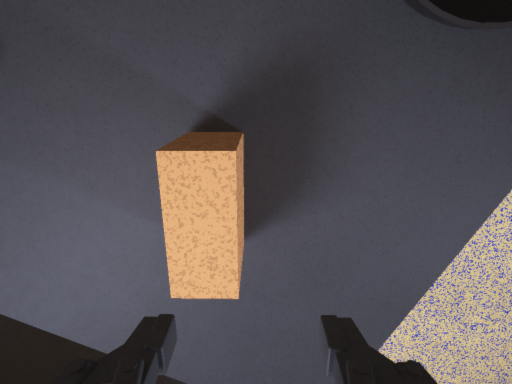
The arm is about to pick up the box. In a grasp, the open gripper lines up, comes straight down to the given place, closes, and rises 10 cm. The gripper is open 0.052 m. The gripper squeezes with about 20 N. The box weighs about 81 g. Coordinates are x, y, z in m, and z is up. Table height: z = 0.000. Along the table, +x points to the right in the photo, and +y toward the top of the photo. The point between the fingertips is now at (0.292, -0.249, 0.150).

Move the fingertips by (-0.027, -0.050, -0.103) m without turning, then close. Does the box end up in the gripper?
No.

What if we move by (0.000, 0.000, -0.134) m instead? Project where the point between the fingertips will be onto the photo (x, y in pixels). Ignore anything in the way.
(253, 200)

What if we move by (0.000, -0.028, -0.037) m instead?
(250, 318)

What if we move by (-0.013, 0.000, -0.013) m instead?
(216, 304)

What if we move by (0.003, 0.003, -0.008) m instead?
(256, 304)
